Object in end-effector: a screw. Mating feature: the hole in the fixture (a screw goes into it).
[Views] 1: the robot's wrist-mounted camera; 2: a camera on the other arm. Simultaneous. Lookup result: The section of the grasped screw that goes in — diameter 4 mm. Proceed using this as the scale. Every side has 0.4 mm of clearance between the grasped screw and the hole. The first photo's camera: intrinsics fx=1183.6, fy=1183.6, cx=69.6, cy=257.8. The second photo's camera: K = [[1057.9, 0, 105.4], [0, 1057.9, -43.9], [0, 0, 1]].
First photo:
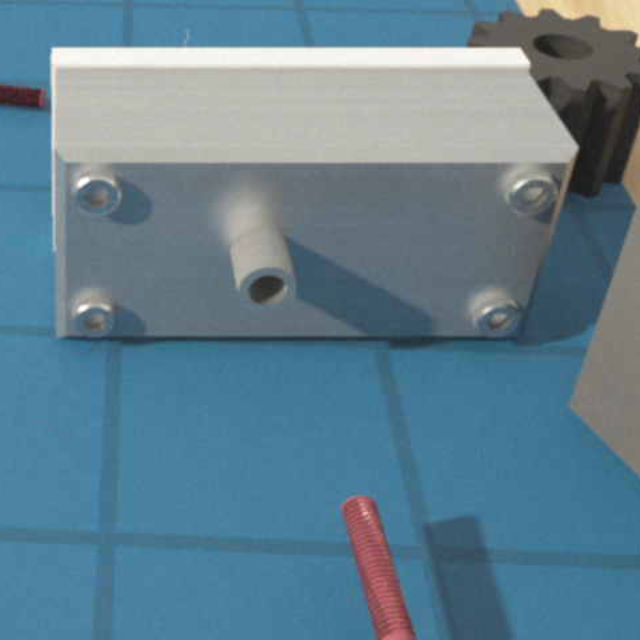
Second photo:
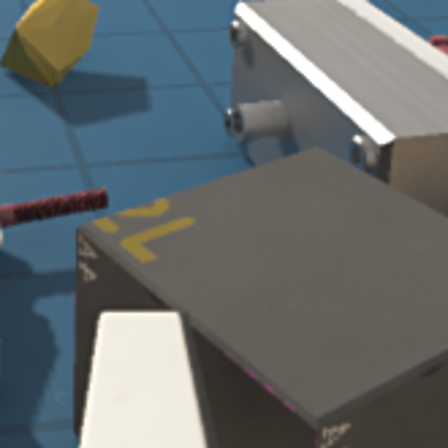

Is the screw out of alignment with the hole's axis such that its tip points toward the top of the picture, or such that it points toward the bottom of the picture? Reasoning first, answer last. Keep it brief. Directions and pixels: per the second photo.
Tip at x=105, y=198
10 mm back along its center line: x=53, y=207
If it were straight, that would be at x=53, y=203
The difference has a component of 3.7 px toward the bottom of the picture
At about 5.6 px/mm, that's 3.7 / 5.6 = 0.7 mm
Its rear end leans asin(0.7 / 10) = 4° that way, so its tip points toward the top of the picture
Final answer: up
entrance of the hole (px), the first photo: x=267, y=290
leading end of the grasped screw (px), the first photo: x=358, y=505
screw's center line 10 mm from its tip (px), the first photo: x=379, y=580
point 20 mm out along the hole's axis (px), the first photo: x=290, y=397
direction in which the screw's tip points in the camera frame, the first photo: [-0.04, -0.63, 0.77]
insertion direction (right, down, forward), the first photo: [0.00, -0.59, 0.81]
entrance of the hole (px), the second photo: x=237, y=123
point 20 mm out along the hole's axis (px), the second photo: x=139, y=133
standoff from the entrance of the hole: 28.4 mm
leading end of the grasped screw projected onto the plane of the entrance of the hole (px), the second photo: x=248, y=182
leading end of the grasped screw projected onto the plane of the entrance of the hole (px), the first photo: x=316, y=343
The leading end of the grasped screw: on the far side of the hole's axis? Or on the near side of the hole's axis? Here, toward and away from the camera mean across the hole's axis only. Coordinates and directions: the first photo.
far side
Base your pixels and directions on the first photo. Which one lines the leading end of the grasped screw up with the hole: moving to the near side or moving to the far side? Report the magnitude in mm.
10.6 mm to the near side
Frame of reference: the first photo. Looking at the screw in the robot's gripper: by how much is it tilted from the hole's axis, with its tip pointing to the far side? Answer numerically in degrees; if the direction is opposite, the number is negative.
-4
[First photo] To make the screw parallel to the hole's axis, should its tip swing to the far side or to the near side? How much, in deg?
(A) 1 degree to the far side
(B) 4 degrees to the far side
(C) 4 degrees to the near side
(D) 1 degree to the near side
B
